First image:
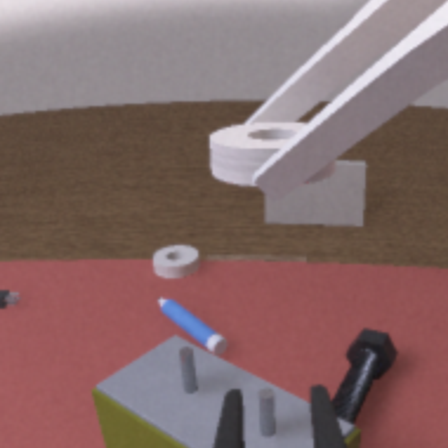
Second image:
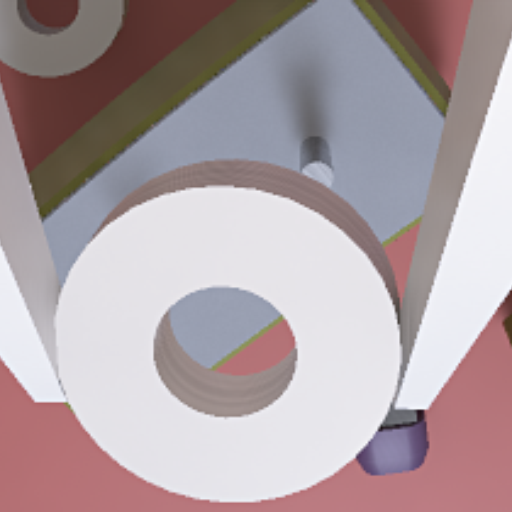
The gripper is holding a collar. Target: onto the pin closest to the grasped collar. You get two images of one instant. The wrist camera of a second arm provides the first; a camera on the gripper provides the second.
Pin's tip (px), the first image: [266, 393]

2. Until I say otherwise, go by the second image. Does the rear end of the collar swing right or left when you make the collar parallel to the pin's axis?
Right

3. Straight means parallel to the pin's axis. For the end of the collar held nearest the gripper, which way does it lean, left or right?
left
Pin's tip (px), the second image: [316, 177]
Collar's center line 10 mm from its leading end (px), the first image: [273, 141]
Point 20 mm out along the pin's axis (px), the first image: [265, 353]
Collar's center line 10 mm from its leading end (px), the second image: [227, 345]
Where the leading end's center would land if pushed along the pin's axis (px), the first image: [277, 372]
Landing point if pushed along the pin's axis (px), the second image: [254, 144]

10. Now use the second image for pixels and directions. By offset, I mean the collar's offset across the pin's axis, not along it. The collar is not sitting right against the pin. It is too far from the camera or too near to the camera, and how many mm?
Too near to the camera, by 7 mm.

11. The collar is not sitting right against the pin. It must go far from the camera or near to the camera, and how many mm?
Far from the camera, by 7 mm.

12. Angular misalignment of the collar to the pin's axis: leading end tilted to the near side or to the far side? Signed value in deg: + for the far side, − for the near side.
0.3
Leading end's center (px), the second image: [236, 314]
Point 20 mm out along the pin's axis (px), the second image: [319, 206]
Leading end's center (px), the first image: [274, 169]
